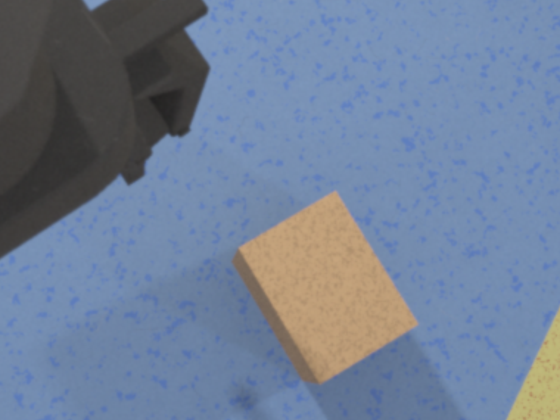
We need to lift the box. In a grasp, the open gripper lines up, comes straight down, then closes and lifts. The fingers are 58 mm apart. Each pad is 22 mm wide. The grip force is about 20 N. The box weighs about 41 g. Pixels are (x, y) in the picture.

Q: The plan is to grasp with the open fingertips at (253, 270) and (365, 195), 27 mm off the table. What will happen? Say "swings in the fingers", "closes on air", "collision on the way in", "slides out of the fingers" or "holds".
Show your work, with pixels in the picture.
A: Way in: a finger hits the box at (245, 243).
Answer: collision on the way in
